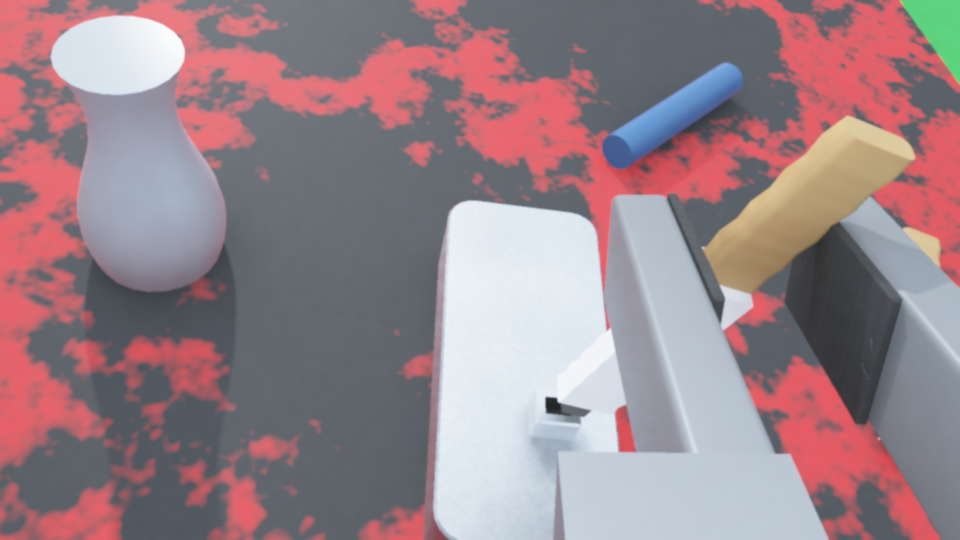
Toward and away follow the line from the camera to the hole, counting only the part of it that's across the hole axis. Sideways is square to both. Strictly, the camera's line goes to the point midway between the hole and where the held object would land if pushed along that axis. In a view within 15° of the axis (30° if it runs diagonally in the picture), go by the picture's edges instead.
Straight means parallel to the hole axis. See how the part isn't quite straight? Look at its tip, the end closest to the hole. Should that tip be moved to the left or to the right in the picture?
Right
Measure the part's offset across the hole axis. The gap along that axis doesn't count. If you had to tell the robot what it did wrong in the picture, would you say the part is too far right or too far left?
I'd say it's too far right.
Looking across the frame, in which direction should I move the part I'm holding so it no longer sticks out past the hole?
To the left.
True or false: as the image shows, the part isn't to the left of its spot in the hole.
True
